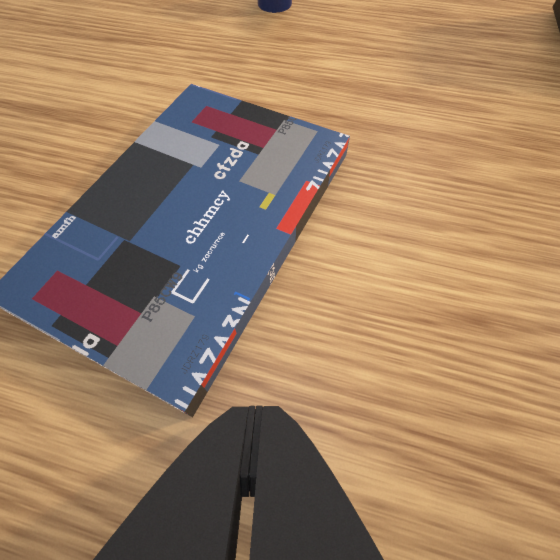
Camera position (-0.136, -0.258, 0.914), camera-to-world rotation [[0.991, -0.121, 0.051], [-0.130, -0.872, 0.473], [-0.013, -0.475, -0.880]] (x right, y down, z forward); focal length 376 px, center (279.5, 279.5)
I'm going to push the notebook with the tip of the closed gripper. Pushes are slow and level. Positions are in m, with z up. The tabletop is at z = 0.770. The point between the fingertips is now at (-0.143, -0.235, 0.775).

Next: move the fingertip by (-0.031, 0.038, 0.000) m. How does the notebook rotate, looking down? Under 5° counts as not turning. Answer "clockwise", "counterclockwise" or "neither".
clockwise

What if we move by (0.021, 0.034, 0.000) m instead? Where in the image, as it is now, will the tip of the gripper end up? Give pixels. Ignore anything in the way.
(299, 318)

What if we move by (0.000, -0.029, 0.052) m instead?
(253, 522)
